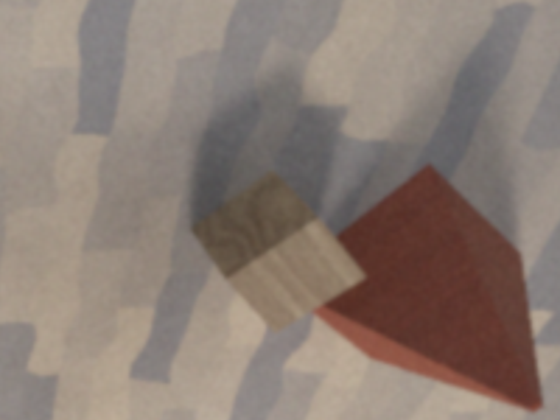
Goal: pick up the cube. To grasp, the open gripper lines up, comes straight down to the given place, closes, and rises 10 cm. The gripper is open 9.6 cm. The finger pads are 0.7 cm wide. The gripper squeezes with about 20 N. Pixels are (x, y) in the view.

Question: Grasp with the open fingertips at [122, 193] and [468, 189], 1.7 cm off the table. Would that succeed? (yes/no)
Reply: no
